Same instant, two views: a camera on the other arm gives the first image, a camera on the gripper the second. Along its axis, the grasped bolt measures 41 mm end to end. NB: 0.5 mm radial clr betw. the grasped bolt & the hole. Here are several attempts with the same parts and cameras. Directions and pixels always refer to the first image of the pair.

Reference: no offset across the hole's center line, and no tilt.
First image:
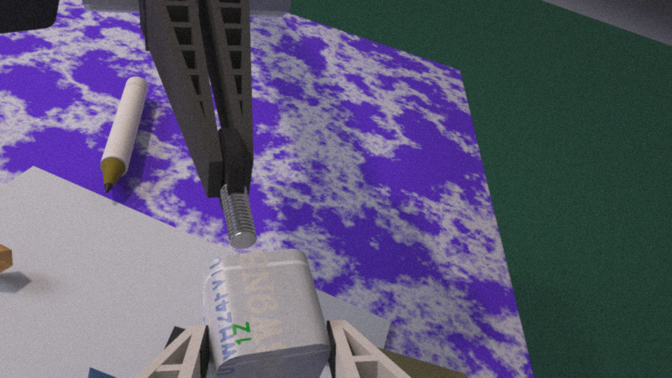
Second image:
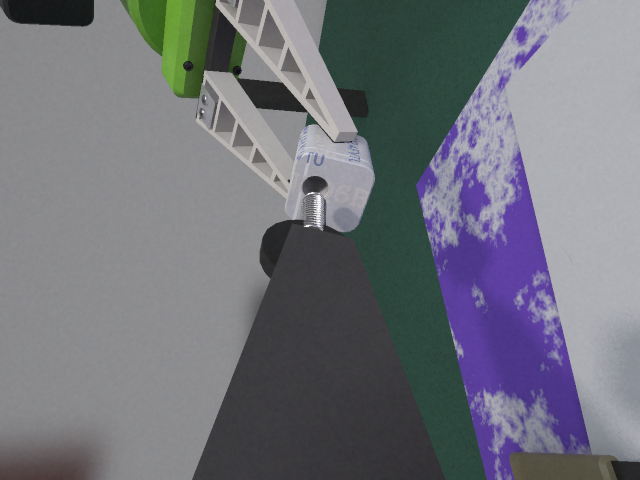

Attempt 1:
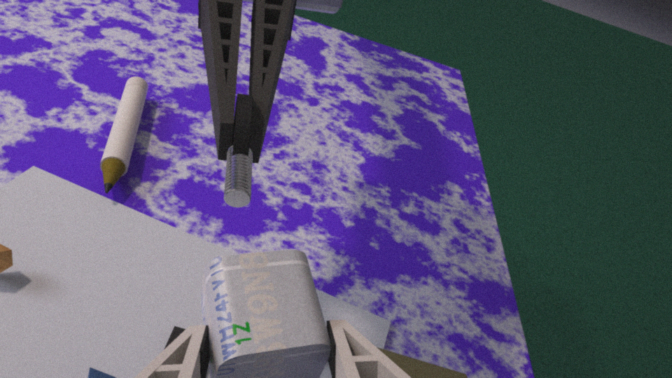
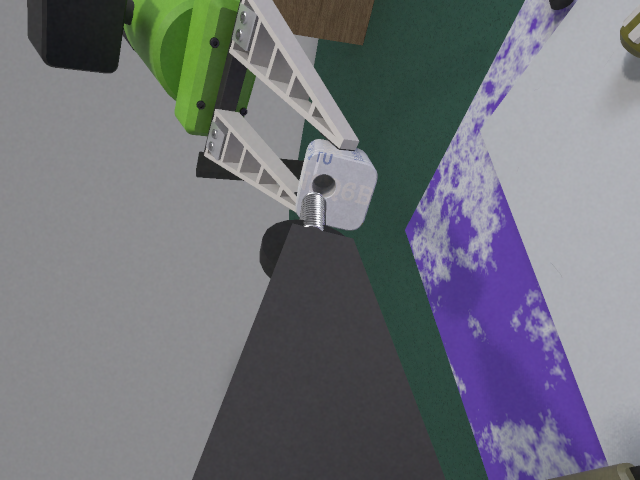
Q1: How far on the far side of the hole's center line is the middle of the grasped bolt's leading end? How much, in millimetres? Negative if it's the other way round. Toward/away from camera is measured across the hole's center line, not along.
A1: -4
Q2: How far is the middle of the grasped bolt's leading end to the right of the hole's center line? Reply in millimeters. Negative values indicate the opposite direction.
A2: 1
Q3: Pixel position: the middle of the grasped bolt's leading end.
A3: (237, 199)
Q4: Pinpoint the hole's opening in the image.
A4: (249, 270)
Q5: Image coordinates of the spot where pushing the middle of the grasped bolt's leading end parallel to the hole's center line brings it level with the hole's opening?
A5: (250, 262)

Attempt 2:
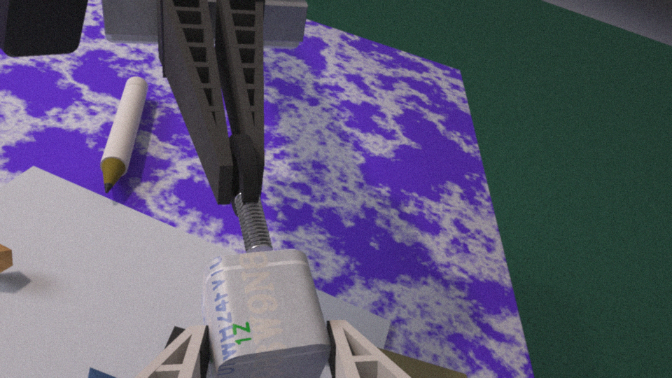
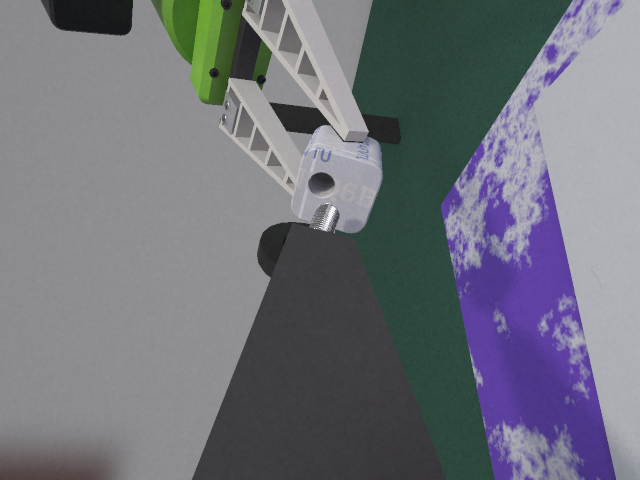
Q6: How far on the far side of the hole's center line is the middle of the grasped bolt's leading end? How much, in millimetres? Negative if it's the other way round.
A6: 6
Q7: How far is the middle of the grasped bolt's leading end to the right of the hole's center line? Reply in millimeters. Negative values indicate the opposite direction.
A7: 4
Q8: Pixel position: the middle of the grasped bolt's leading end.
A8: (259, 252)
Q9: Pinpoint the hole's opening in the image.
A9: (249, 270)
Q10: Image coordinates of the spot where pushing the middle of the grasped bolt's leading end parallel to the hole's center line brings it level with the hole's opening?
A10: (265, 277)

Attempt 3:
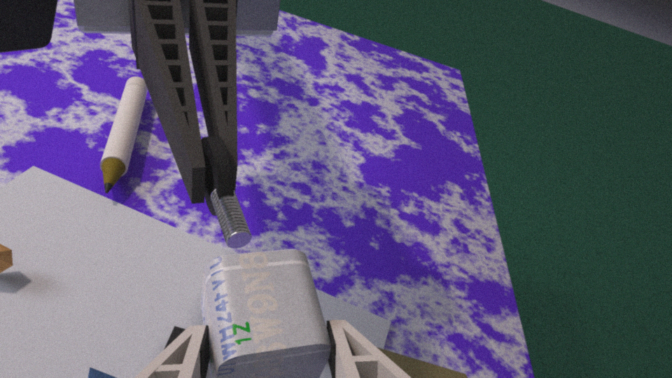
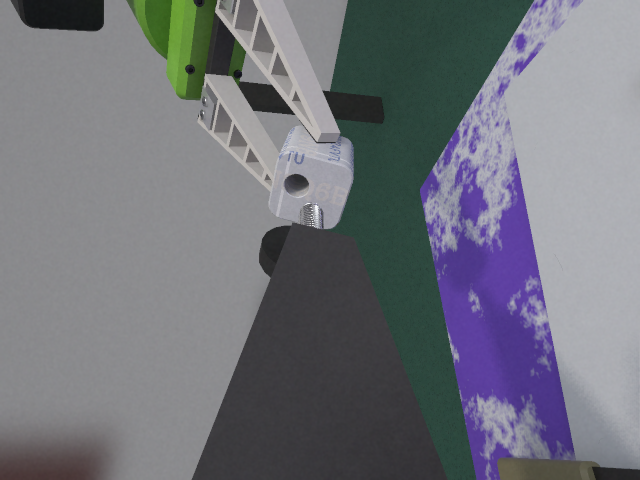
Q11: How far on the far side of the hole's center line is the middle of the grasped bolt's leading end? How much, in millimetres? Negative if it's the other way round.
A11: 7
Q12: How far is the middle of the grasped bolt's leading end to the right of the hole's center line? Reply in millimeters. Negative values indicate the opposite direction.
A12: -1
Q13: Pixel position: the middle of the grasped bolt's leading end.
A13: (239, 240)
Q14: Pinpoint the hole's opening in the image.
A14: (249, 270)
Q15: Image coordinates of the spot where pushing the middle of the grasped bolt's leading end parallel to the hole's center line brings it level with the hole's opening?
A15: (247, 284)
